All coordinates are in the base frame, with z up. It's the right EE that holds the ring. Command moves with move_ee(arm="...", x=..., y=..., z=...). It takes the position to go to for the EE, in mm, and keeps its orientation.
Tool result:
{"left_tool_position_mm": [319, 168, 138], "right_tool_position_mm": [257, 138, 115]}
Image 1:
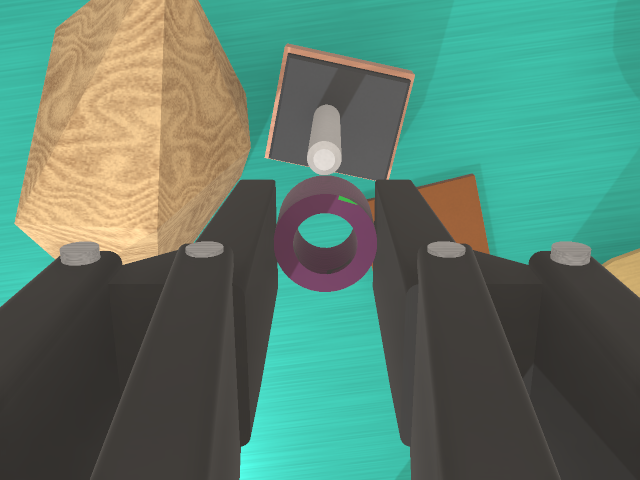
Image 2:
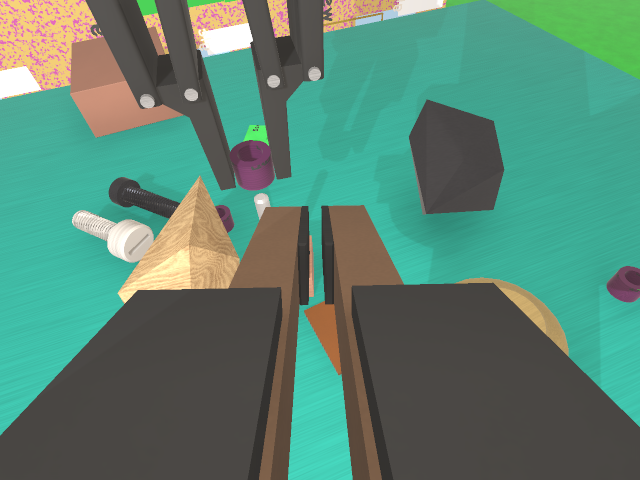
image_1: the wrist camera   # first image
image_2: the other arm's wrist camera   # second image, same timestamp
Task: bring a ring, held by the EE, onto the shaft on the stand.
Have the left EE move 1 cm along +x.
move_ee(arm="left", x=329, y=168, z=138)
